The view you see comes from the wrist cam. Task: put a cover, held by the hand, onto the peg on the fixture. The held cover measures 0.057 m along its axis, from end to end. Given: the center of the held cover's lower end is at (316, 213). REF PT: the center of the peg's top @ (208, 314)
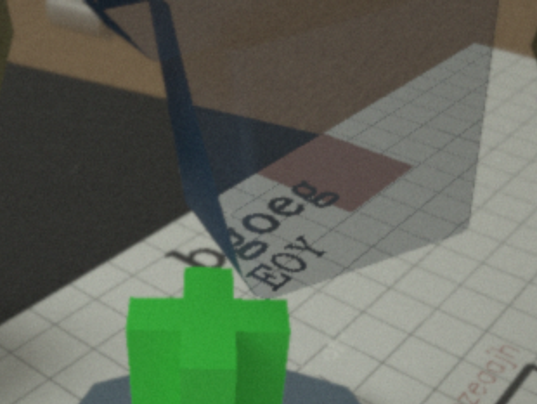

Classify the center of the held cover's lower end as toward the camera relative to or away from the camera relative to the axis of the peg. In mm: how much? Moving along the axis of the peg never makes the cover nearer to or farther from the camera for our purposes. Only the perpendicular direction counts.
away, 4.8 mm

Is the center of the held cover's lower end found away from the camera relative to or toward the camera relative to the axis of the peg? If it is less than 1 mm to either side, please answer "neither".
away

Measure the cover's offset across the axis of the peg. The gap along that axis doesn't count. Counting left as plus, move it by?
11.6 mm

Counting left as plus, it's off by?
-11.6 mm

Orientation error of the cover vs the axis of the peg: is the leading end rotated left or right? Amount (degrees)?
right, 9.2°

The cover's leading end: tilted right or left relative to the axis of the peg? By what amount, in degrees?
right, 9.2°

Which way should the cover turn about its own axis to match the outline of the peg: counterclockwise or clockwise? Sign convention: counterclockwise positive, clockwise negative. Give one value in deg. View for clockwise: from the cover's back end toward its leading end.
-20.3

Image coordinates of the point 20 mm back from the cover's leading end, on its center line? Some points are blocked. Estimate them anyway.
(309, 19)

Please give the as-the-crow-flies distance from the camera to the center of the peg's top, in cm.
8.6 cm

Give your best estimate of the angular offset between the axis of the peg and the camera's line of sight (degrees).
51.8°

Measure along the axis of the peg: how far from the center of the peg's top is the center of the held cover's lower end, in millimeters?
11.6 mm

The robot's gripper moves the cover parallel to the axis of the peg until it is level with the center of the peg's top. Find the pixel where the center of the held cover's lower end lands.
(305, 297)
